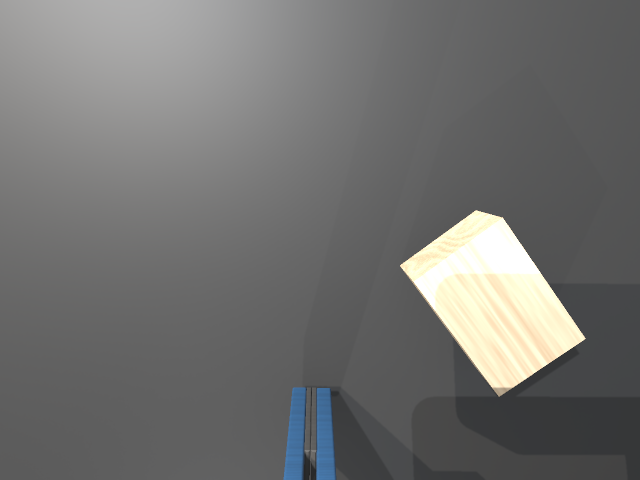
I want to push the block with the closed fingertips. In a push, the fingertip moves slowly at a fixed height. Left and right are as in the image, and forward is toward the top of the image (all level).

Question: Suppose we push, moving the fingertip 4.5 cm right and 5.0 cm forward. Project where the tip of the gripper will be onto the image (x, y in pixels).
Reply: (472, 247)

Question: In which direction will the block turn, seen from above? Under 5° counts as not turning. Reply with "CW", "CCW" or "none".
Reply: CW
